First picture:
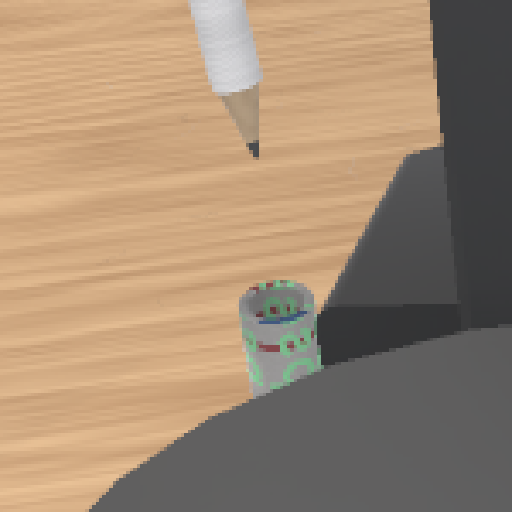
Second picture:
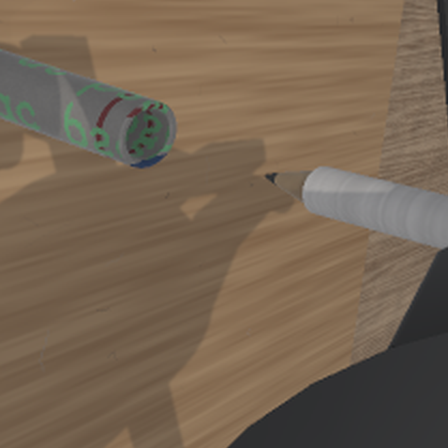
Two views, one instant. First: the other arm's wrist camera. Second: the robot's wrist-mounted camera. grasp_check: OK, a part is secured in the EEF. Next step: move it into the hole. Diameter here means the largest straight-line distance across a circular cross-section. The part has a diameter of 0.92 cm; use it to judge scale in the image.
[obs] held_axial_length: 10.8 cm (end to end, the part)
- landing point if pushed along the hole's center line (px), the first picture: (275, 300)
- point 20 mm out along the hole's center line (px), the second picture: (226, 161)
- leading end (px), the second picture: (266, 176)
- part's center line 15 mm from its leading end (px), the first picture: (236, 79)
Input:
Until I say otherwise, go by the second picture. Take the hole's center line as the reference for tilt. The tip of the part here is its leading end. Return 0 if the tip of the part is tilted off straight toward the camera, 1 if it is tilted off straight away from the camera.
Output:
1
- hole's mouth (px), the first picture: (276, 300)
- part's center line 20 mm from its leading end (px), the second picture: (343, 195)
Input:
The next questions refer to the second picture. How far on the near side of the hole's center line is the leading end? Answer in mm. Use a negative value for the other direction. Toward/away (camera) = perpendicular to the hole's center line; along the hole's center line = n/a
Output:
0.1
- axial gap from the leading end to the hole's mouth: 30.1 mm
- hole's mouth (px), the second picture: (150, 135)
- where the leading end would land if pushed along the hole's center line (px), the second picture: (149, 135)
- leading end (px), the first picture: (257, 158)
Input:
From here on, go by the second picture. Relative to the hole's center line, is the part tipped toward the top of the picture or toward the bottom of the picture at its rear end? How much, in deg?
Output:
3° up
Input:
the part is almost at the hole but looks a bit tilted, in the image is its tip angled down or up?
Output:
its tip is angled down.
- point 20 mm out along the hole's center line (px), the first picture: (263, 207)
